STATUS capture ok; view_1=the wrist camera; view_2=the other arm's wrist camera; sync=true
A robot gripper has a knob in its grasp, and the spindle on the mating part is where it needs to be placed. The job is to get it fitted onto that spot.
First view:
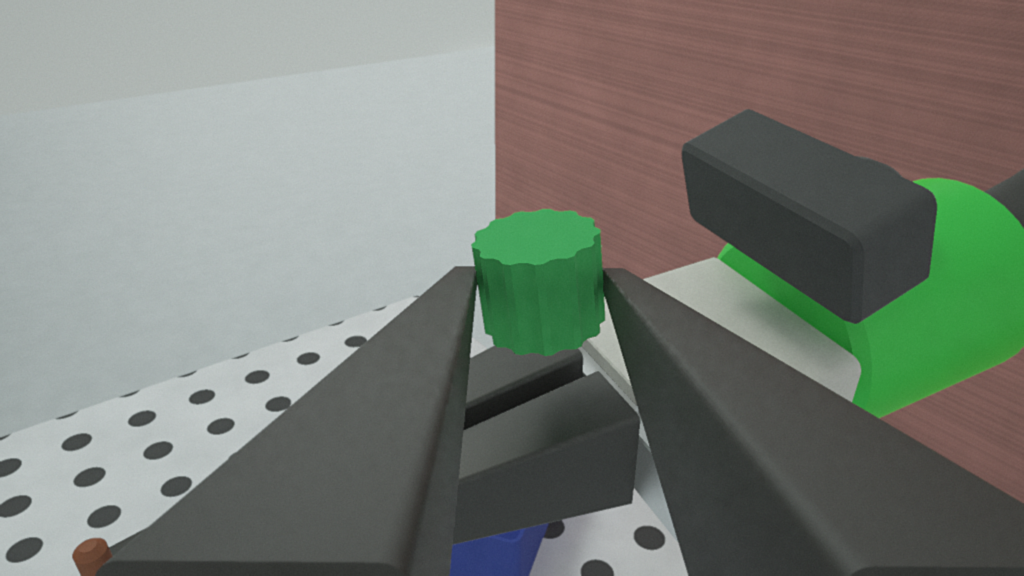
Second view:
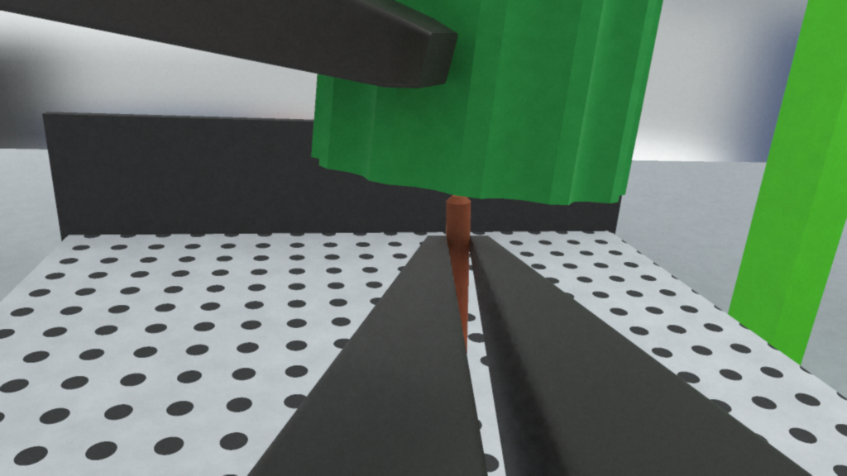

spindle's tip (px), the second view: x=458, y=195
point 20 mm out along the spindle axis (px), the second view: x=460, y=118
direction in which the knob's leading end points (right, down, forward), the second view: [-0.11, 0.97, 0.23]
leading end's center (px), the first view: x=544, y=321

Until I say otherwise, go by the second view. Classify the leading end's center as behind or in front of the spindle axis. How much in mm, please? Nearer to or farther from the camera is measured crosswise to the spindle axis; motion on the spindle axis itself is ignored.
100.2 mm in front

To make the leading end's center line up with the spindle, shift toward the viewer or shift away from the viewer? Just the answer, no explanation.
away
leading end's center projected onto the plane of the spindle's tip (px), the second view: x=460, y=438
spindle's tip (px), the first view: x=87, y=545
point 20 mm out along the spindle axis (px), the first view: x=55, y=475

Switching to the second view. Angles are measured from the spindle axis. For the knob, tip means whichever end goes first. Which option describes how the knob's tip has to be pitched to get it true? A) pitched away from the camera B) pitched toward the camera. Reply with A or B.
A

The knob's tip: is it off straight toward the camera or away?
Toward, by 5°.
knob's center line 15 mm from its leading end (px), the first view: x=538, y=262
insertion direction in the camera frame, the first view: [-0.02, 0.84, 0.54]
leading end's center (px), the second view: x=466, y=172

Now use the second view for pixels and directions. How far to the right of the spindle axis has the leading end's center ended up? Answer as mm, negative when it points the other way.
1.0

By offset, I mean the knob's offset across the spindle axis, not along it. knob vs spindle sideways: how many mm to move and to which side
1.0 mm, left
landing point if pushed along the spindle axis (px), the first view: x=539, y=415
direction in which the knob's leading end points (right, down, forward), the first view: [0.11, 0.87, 0.48]

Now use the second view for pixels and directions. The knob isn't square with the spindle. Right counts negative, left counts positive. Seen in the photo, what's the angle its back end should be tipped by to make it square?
6°

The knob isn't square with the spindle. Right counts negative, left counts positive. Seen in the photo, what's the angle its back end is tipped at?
-6°

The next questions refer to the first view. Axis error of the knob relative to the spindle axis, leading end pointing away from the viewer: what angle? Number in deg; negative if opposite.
-6

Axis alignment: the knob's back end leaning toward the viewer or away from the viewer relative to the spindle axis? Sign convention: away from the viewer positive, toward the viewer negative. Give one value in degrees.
6

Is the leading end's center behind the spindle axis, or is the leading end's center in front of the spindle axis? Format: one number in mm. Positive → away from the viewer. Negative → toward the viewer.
9.9

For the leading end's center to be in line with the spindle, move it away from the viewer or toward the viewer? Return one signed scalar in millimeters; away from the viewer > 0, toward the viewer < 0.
-9.9
